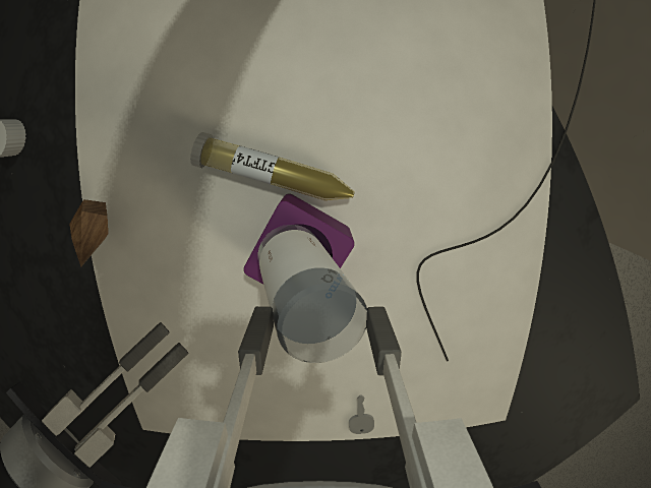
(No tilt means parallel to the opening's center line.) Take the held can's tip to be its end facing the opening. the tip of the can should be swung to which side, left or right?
right
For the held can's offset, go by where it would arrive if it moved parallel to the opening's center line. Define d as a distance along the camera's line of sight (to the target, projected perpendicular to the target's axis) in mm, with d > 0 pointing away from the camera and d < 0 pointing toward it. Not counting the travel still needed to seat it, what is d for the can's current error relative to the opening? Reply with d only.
-1.7
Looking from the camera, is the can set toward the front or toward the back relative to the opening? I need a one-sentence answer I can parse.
It is set toward the front.
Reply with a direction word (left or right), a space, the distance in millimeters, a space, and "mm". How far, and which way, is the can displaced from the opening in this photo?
left 7.5 mm
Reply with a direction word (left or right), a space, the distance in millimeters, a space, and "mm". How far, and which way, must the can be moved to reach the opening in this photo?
right 7.5 mm
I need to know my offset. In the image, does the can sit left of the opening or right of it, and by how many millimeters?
Left of it, 7.5 mm
